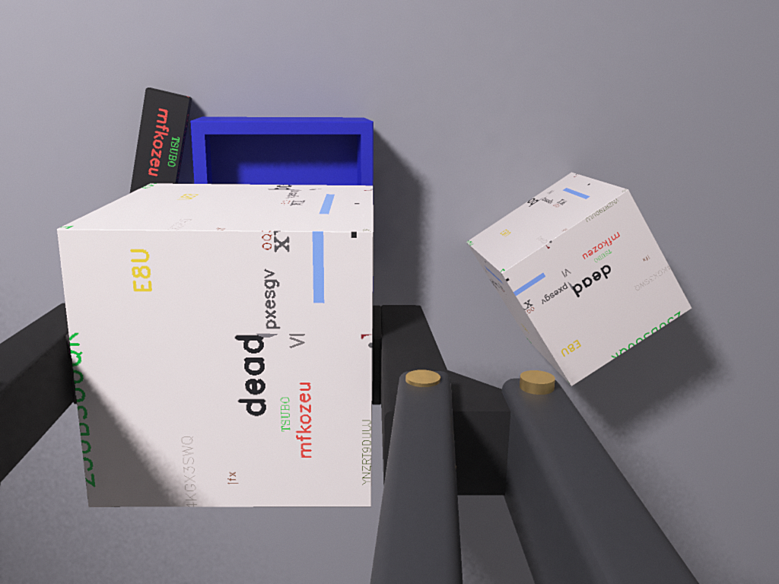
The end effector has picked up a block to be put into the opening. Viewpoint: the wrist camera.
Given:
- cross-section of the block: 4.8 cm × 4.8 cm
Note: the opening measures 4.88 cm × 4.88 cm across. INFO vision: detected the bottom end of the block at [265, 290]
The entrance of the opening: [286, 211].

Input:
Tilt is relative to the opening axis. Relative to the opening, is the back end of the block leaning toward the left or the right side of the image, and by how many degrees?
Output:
Toward the left side, 6 degrees
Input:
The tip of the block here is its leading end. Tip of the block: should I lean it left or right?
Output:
Left.
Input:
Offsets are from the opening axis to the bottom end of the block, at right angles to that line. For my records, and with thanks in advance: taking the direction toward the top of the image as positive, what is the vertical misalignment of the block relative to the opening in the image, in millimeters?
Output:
-5.6 mm
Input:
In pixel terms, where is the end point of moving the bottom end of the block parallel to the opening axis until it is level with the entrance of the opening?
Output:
[272, 228]
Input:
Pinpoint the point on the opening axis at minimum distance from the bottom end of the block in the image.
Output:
[284, 266]
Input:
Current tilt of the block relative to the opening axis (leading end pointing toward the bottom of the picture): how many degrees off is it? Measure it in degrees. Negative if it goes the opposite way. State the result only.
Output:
-1
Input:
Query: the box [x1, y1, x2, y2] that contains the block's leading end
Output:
[150, 183, 372, 389]
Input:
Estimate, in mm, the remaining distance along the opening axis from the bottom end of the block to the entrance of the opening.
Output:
Hard to tell from nearly end-on: roughly 69 to 94 mm. A look from the side would help.
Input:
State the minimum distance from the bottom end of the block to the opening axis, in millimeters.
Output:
7.1
